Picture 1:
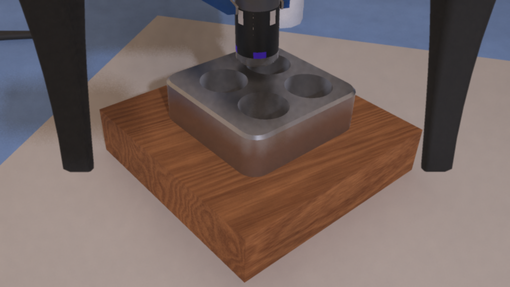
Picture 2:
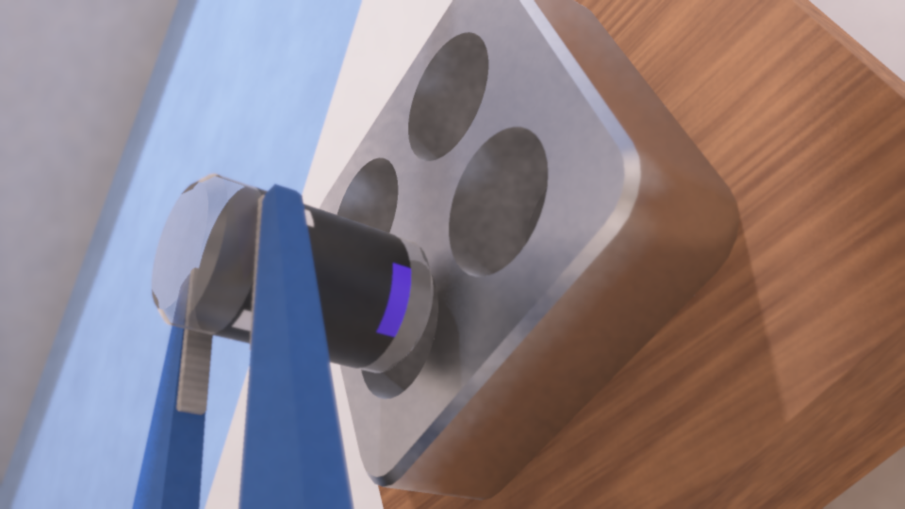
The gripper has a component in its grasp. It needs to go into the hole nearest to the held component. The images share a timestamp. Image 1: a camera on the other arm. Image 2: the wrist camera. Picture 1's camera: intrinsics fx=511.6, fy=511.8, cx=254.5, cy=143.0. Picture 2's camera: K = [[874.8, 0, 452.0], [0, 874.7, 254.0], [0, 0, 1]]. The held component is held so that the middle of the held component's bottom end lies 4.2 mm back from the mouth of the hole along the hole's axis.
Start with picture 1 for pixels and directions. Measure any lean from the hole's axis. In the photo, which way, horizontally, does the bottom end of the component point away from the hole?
Right
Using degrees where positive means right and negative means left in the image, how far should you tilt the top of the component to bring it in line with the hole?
2°
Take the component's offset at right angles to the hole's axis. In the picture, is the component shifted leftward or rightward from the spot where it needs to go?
It's shifted leftward.
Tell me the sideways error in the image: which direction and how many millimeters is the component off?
Left, 6 mm
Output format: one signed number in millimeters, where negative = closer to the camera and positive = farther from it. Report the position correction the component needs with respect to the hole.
3
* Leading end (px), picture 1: [257, 58]
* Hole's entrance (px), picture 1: [268, 63]
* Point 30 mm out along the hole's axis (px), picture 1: [270, 13]
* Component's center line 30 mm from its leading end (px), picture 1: [257, 7]
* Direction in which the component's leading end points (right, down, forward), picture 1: [0.00, 0.80, 0.60]
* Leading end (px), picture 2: [398, 308]
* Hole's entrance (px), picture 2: [396, 328]
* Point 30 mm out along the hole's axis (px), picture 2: [246, 290]
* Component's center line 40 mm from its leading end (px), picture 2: [183, 246]
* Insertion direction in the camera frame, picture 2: [0.80, 0.26, 0.54]
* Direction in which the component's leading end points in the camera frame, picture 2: [0.78, 0.27, 0.57]
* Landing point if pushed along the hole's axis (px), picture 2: [418, 313]
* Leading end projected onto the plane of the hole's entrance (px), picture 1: [256, 65]
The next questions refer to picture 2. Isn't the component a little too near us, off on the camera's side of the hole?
Yes
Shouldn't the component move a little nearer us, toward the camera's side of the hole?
No
